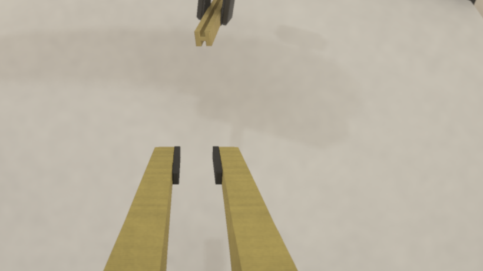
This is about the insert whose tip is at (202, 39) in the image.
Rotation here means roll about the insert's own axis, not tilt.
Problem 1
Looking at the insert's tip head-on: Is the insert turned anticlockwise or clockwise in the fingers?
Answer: Anticlockwise
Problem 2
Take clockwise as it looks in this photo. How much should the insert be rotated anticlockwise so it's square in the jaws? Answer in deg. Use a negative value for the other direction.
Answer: -12
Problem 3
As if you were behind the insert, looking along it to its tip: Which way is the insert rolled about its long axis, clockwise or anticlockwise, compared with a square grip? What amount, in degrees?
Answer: Clockwise, 12°
